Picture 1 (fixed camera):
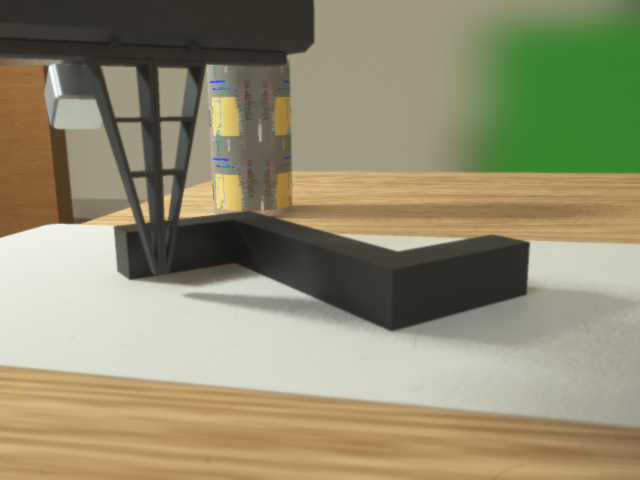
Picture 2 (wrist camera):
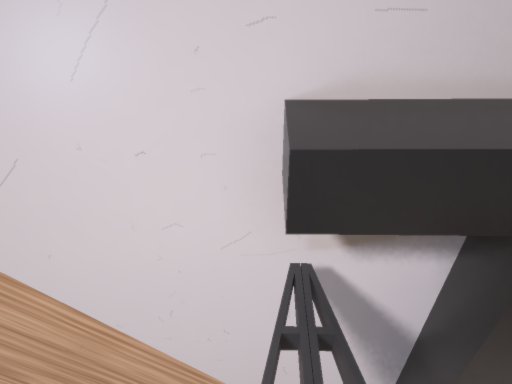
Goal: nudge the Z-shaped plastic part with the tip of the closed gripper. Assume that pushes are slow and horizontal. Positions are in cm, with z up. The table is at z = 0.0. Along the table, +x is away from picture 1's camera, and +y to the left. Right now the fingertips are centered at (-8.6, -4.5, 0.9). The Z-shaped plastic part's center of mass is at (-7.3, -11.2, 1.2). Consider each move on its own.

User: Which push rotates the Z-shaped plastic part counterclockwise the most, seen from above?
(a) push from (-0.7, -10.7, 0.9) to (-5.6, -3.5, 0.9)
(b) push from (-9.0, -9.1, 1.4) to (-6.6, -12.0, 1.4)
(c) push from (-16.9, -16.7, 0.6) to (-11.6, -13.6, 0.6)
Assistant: (a)
